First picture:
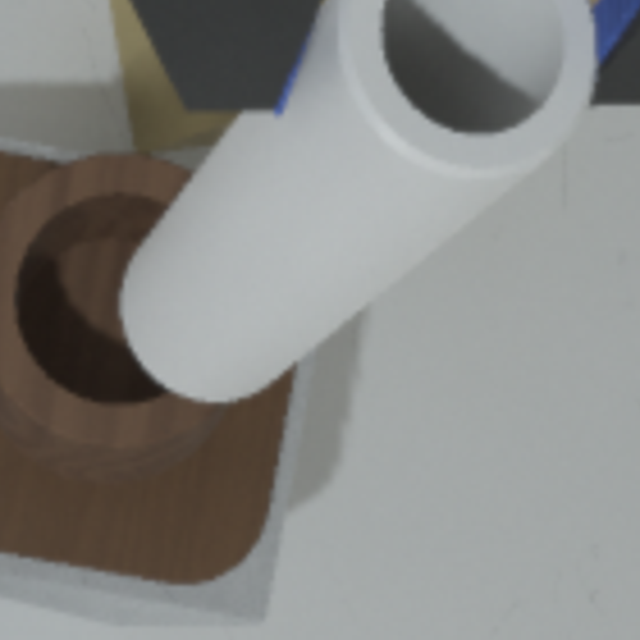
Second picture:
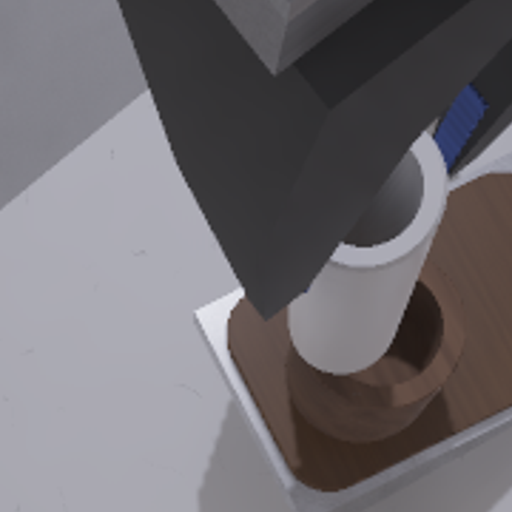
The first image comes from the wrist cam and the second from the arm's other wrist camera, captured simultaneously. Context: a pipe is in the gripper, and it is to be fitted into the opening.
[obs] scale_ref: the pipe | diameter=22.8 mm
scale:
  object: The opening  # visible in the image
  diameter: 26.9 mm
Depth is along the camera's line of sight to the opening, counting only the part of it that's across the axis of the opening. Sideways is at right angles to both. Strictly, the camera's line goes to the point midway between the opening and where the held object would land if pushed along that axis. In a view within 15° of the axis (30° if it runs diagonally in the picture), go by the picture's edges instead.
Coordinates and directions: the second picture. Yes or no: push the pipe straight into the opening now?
No. Tilt the pipe's back end 3° right and 10° away from the camera, pivoting on its tip. Move the pipe 8.6 mm right and 7.5 mm away from the camera. Then guide it straight in.
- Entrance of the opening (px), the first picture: (119, 299)
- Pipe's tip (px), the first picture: (212, 307)
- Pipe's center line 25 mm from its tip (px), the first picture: (277, 241)
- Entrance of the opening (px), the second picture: (383, 327)
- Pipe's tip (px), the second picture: (343, 319)
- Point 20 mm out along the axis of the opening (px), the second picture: (403, 291)
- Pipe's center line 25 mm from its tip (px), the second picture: (349, 287)
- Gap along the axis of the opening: 12.4 mm
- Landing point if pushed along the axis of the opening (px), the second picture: (333, 340)
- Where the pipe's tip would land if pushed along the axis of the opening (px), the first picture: (202, 333)
